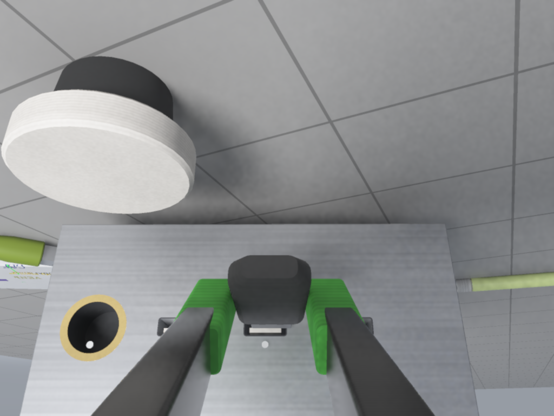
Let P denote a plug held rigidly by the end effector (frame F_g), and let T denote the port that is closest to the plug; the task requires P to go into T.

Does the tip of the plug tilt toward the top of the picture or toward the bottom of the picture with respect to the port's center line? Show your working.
Tip at [271, 320]
30 mm back along its center line: [270, 291]
If it were straight, that would be at [269, 295]
The difference has a component of 3.4 px toward the top of the picture
At about 3.99 px/mm, that's 3.4 / 3.99 = 0.9 mm
Its rear end leans asin(0.9 / 30) = 2° that way, so its tip points toward the bottom of the picture
Answer: Down
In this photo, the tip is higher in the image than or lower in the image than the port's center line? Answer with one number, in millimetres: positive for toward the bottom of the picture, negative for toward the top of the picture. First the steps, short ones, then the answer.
Tip at [271, 320], port at [265, 326]
Gap along the axis ≈ 0.2 mm
Pushed straight in, it lands at [271, 321]
Its miss has a component of 5.6 px toward the top of the picture
Scale that way ≈ 3.32 px/mm
Offset = 5.6 / 3.32 = 1.7 mm
Answer: -1.7
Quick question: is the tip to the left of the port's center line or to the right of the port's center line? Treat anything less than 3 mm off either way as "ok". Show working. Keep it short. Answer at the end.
Tip at [271, 320], port at [265, 326]
Gap along the axis ≈ 0.2 mm
Pushed straight in, it lands at [271, 321]
Its miss has a component of 6.2 px right
Scale that way ≈ 3.28 px/mm
Offset = 6.2 / 3.28 = 1.9 mm
Answer: ok
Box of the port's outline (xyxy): [244, 318, 285, 335]
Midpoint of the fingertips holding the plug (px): [270, 296]
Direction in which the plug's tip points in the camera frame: [0.00, 0.46, 0.89]
